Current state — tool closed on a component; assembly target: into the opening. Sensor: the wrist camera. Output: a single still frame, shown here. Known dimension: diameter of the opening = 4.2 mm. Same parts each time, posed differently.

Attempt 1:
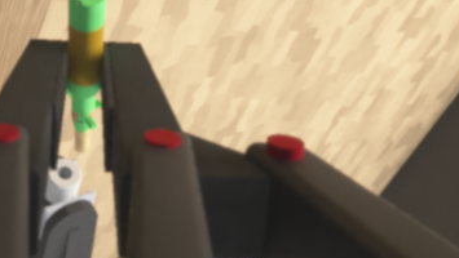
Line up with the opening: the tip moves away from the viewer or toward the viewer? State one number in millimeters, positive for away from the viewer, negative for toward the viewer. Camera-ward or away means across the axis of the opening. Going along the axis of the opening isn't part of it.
0.2

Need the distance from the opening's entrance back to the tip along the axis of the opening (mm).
13.5 mm

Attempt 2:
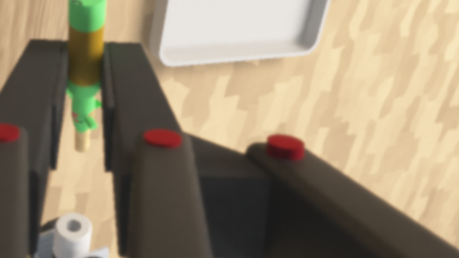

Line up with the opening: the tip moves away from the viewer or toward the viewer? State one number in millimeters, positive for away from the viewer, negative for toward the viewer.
-8.0

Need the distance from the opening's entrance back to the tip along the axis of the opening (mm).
19.5 mm
